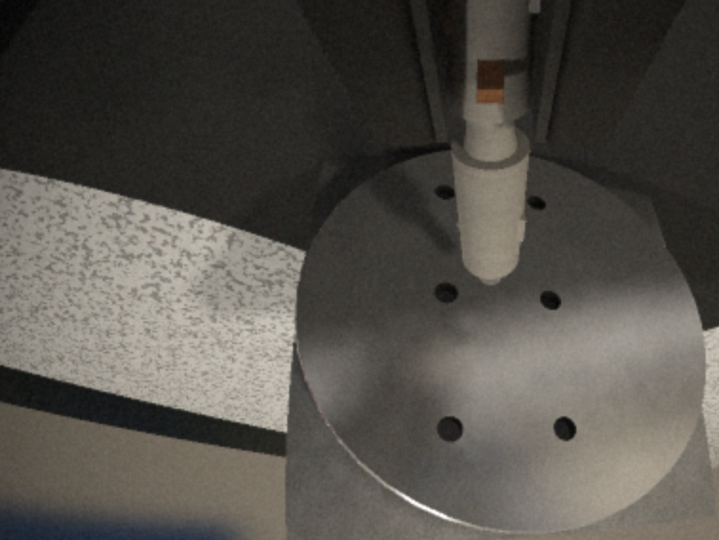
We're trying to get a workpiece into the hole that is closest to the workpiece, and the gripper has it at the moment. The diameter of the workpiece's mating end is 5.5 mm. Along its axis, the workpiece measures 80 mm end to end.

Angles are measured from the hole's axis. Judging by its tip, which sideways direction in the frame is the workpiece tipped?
Right

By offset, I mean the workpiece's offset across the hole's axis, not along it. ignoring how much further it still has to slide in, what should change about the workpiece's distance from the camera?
make it closer

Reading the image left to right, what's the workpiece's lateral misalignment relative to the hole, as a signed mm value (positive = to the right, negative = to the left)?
+9.1 mm

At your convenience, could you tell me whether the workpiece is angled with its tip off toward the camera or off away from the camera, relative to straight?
Away

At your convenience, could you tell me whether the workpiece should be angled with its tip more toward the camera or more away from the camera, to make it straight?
Toward
